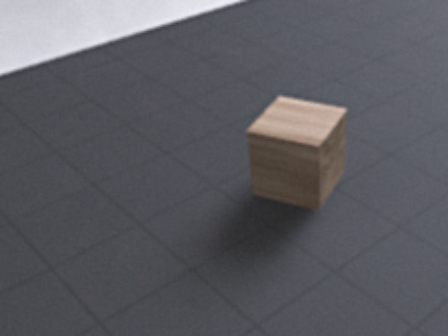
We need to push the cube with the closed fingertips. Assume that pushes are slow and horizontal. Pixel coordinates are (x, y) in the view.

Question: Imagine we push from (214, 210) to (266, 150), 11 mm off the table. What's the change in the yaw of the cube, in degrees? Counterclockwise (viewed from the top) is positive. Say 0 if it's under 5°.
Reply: -39
